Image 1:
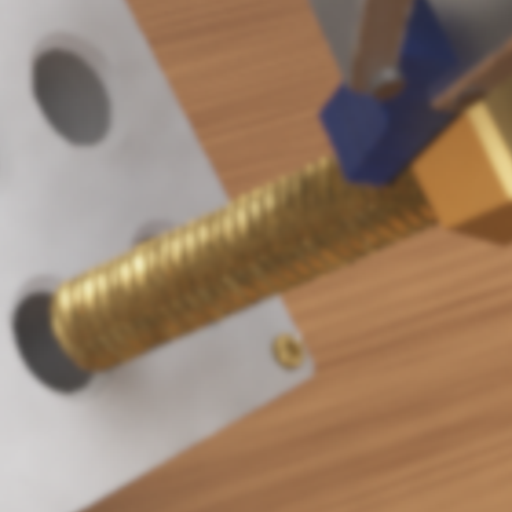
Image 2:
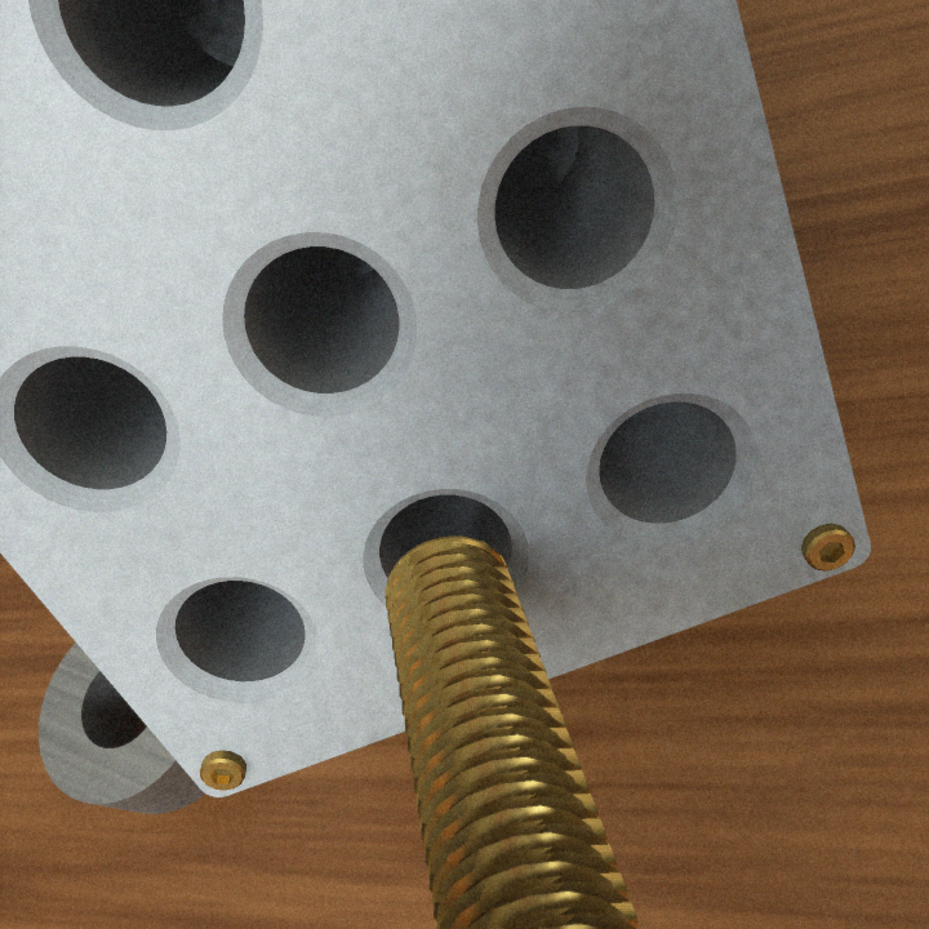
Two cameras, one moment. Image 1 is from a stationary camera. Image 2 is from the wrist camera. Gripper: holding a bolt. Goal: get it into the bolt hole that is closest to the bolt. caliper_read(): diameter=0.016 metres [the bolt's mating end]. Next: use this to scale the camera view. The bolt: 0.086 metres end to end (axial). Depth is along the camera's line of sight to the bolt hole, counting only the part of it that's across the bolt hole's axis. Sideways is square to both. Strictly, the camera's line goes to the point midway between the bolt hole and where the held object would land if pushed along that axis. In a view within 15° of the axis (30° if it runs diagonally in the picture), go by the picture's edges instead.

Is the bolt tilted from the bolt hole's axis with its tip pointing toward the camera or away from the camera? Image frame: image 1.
Toward
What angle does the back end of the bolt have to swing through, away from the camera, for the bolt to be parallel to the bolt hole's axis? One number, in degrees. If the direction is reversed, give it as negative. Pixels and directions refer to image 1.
-6
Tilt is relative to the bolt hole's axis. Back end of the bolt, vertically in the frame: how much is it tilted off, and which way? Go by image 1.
3°, down
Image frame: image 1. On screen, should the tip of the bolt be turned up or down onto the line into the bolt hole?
down
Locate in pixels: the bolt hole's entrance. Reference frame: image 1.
[63, 338]
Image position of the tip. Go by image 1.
[84, 327]
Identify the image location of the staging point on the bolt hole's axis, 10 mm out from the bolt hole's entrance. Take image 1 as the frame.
[104, 315]
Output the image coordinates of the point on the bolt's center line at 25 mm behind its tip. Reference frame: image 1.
[205, 272]
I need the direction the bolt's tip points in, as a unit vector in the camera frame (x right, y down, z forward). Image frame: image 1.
[-0.75, 0.28, 0.60]
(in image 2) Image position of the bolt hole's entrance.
[446, 560]
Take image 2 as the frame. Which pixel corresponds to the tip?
[447, 586]
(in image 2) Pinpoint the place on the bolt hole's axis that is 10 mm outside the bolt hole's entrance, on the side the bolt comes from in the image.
[449, 609]
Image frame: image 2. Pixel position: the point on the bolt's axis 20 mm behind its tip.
[477, 701]
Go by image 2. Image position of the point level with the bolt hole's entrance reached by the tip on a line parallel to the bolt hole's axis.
[445, 561]
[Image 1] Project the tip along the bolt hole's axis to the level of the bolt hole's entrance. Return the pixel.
[62, 339]
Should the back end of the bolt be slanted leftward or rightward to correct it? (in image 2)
It should be slanted leftward.
